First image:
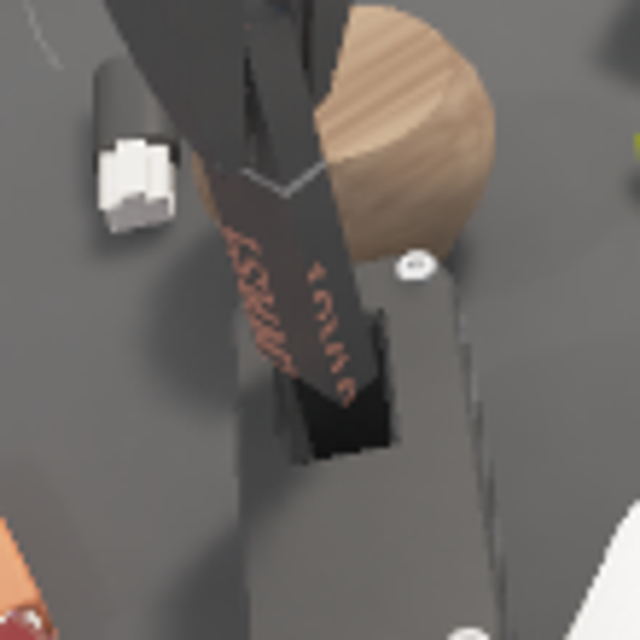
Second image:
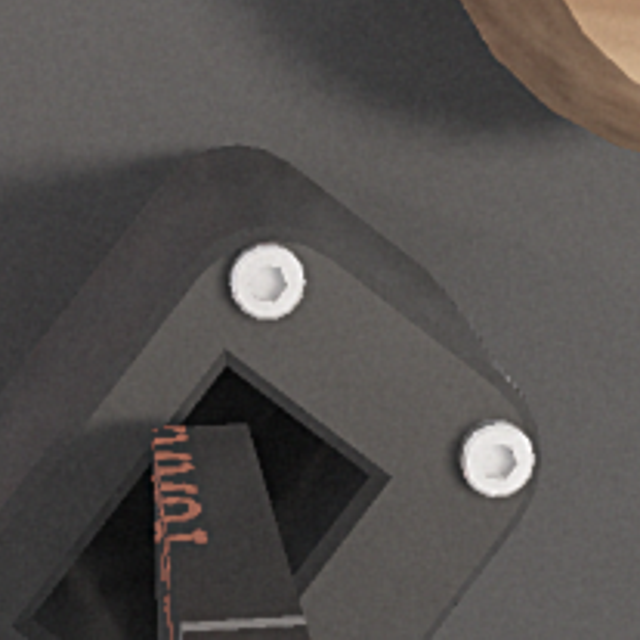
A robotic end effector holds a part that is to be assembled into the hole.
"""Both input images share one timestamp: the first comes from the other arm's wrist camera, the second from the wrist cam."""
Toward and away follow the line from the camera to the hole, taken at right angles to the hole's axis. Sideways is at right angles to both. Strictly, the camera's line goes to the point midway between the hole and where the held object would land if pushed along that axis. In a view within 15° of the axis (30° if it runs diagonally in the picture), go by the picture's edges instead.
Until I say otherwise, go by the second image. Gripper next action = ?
Roll the part 40° clockwise, as seen from its rear end. Then slide it straight in.

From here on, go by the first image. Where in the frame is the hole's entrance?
(334, 386)

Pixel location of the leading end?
(319, 367)

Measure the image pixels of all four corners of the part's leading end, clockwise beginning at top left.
(268, 355), (296, 332), (370, 379), (343, 402)

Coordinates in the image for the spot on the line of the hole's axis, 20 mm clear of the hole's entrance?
(310, 295)

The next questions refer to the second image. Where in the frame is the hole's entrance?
(202, 551)

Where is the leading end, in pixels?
(202, 536)

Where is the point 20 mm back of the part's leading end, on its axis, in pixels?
(219, 627)

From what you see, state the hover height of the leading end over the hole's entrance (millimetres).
3 mm

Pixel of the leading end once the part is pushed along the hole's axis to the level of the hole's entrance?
(199, 523)

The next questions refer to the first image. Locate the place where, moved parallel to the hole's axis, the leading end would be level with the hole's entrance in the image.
(323, 380)
